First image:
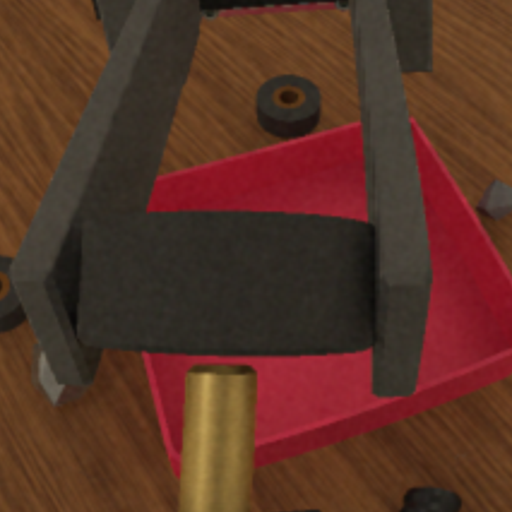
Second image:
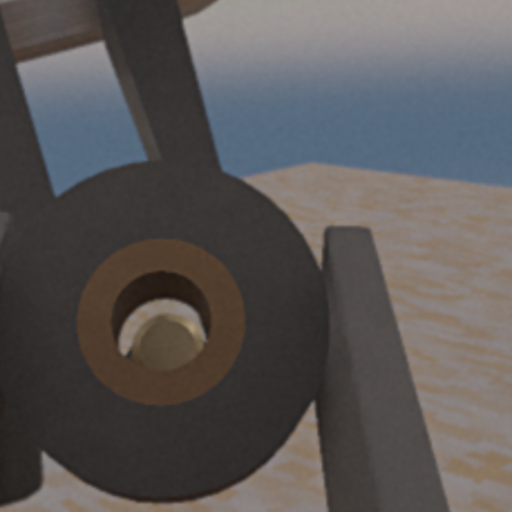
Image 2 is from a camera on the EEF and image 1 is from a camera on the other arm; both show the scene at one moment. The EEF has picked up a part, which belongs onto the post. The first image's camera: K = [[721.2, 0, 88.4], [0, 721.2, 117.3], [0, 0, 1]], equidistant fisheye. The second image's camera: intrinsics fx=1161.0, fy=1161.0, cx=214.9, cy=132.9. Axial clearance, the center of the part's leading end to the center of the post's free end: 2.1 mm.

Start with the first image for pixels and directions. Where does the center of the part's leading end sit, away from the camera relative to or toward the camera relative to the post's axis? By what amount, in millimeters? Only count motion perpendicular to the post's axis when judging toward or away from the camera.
toward, 0.2 mm
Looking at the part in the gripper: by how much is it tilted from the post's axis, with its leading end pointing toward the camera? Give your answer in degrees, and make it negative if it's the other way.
-2
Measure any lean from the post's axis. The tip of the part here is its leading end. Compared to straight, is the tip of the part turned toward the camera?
No
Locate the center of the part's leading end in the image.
(225, 348)
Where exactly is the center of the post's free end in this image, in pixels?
(222, 364)
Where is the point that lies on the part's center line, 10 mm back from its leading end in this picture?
(228, 267)
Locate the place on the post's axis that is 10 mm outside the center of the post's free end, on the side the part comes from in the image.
(224, 284)
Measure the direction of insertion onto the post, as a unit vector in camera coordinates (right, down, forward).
[-0.05, 0.95, -0.29]
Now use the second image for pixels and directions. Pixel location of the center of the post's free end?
(167, 348)
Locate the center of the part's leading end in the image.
(164, 344)
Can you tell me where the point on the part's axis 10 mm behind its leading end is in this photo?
(162, 328)
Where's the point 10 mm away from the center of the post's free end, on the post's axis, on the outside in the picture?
(166, 335)
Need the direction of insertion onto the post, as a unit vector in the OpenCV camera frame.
[-0.03, 0.32, 0.95]
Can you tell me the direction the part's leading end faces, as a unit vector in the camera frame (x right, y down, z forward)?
[-0.02, 0.35, 0.94]
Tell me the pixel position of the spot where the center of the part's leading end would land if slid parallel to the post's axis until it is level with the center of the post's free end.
(164, 347)
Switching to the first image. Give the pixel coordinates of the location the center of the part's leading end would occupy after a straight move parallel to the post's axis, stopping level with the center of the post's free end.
(224, 364)
